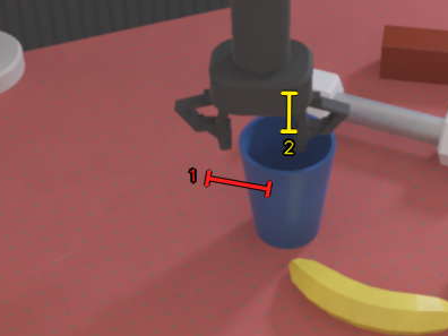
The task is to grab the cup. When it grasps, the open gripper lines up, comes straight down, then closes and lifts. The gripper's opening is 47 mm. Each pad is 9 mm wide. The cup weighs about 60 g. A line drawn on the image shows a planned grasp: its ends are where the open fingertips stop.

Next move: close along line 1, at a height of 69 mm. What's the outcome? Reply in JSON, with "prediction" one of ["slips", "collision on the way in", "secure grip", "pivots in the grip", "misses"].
{"prediction": "collision on the way in"}
